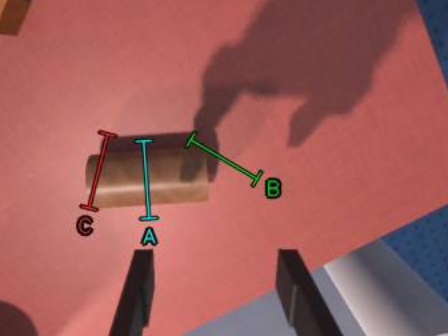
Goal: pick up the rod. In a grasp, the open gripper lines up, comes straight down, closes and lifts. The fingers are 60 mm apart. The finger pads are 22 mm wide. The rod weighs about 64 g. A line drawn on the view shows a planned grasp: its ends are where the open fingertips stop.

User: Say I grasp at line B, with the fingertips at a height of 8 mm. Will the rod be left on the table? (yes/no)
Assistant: yes
